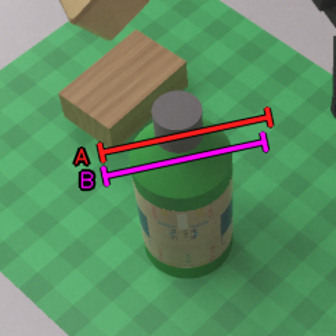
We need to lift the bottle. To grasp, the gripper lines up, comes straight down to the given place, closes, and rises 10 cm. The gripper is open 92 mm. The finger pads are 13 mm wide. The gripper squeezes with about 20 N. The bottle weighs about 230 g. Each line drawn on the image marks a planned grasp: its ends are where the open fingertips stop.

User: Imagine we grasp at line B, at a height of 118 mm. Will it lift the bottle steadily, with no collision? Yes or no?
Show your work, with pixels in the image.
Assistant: Open fingertips: [105, 176] and [264, 141]
Way in: clear.
The fingers overlap it by 21 mm from their tips.
They meet a corner or a slope.
That's too steep for friction to hold.
Answer: No
